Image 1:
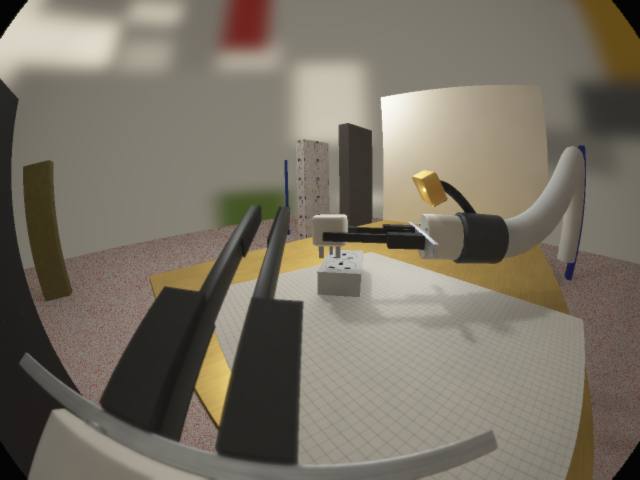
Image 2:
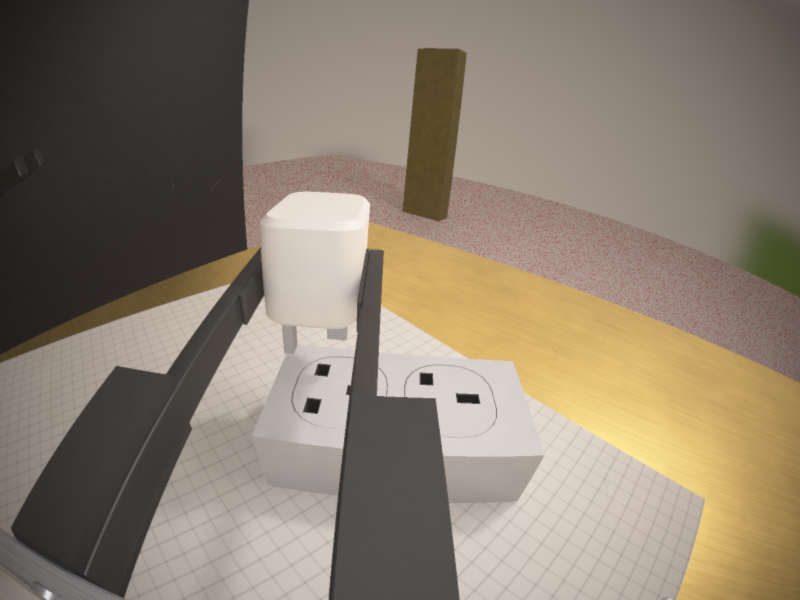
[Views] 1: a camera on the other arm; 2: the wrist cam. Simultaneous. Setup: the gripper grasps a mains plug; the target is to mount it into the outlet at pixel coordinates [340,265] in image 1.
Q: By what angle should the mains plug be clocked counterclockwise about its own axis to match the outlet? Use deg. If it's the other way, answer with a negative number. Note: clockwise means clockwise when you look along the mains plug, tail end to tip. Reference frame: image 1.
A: -2
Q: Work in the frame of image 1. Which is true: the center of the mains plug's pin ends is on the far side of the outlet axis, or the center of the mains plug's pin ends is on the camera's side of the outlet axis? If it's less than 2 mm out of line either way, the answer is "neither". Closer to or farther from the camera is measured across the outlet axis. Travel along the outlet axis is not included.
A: camera's side
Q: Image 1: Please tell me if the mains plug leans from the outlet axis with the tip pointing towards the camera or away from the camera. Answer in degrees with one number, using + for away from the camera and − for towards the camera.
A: -1
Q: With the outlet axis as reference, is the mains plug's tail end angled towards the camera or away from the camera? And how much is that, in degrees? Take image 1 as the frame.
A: 1° away
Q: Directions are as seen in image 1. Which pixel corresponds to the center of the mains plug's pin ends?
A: (330, 256)
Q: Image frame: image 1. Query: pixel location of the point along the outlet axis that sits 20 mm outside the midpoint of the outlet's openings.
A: (340, 251)
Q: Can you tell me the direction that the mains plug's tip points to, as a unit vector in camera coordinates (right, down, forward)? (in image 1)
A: [0.03, 0.97, 0.22]
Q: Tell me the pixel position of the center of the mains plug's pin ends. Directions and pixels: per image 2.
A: (319, 336)
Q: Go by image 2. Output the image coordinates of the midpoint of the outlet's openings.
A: (340, 389)
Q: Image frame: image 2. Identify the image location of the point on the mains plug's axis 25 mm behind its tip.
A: (318, 281)
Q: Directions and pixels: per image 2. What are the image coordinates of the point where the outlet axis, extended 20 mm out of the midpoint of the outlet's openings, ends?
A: (339, 350)
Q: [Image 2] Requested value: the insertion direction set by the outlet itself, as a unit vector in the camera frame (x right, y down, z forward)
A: [-0.08, 0.87, 0.48]
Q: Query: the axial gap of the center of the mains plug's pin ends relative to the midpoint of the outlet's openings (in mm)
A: 16.9
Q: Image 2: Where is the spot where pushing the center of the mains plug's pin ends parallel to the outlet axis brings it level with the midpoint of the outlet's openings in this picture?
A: (320, 367)
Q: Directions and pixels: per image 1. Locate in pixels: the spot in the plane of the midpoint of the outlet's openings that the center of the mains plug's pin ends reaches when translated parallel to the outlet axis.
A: (330, 267)
